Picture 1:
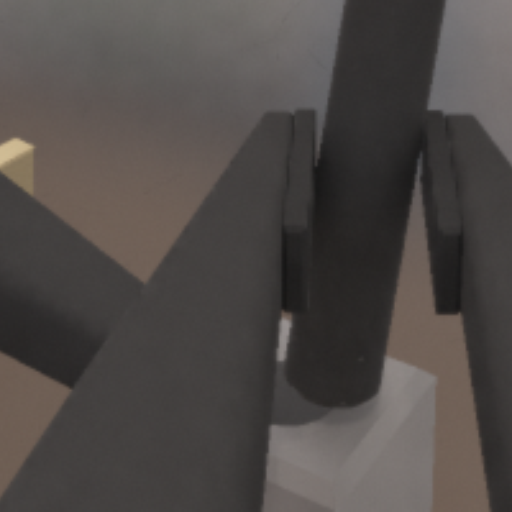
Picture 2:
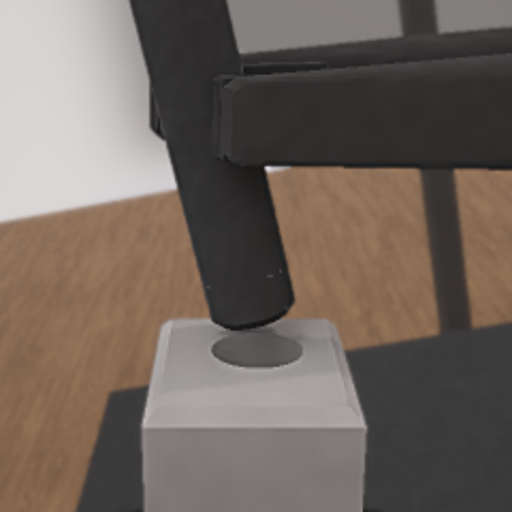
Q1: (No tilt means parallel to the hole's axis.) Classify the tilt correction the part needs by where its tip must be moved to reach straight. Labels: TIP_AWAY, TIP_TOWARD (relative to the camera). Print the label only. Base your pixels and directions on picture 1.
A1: TIP_AWAY
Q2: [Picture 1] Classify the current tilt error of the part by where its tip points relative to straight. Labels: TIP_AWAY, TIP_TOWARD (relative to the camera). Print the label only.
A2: TIP_TOWARD
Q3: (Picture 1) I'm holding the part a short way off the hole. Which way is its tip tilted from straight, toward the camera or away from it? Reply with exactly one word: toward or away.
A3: toward
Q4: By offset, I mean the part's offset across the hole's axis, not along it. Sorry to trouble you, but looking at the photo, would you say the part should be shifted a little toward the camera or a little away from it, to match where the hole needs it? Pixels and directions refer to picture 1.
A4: away
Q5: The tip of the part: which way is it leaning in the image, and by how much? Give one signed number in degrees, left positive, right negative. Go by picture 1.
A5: 9°
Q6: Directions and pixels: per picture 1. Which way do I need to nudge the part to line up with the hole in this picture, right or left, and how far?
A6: Left, 4.5 mm
